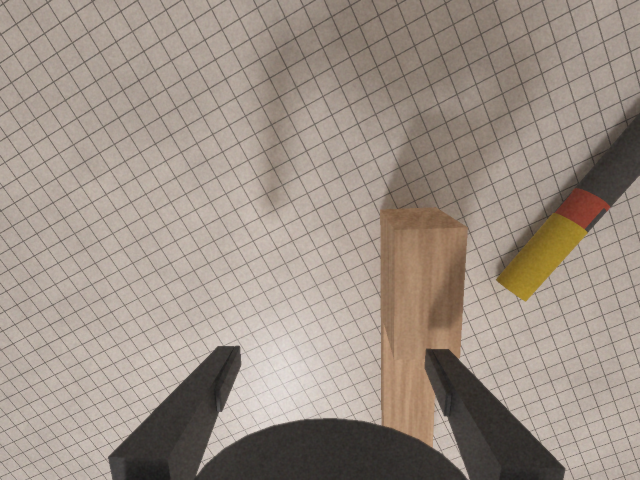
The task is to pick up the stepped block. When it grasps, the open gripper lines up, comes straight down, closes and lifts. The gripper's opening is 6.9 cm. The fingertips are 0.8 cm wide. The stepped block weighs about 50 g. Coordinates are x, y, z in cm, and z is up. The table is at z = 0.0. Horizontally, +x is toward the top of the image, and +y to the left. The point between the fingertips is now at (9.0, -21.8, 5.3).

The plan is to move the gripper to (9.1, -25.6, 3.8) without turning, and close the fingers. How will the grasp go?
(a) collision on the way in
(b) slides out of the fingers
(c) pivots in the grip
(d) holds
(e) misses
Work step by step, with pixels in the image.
Open fingertips: (339, 333) and (508, 335)
Their height above the table: 3.8 cm
Way in: clear.
The fingers overlap it by 0.4 cm from their tips.
Width at the pads: 2.6 cm
Once gripped, the pads press on it head-on.
Weight: about 50 g
Center of mass: (413, 310), 0.1 cm horizontally from the middle of where it's gripped
The pads can hold that.
Answer: d

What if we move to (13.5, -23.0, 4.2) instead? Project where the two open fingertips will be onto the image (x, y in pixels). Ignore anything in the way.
(272, 232) and (458, 233)

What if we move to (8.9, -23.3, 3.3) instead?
(285, 331) and (447, 333)

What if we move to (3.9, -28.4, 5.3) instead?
(406, 466) and (578, 470)

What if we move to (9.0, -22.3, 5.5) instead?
(251, 357) and (438, 360)

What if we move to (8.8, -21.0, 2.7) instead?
(237, 325) and (391, 327)

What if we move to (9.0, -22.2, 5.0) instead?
(252, 350) and (432, 353)
